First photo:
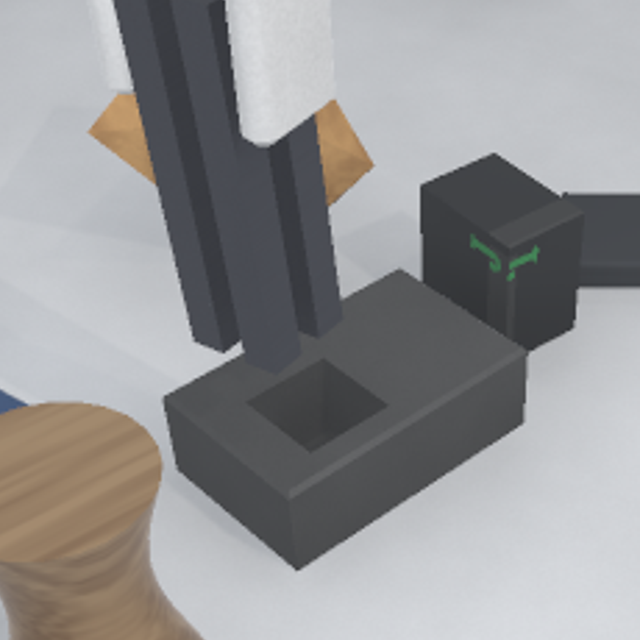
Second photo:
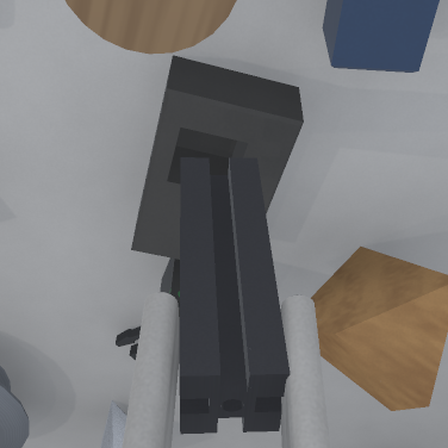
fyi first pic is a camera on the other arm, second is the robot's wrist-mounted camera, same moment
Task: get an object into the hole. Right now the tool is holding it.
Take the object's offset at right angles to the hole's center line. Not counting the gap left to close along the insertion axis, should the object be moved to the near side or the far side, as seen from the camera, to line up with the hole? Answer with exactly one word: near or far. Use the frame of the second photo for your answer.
far

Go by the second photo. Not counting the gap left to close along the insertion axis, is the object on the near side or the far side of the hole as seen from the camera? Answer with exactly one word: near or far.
near

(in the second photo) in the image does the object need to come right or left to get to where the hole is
left

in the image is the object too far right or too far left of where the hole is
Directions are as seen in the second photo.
too far right

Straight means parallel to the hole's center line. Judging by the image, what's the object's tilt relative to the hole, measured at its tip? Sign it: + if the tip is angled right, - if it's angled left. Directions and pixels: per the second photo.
-4°

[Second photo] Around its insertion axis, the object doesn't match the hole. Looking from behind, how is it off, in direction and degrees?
Counter-clockwise by 12°

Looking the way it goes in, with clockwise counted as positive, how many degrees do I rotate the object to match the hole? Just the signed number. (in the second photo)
+12
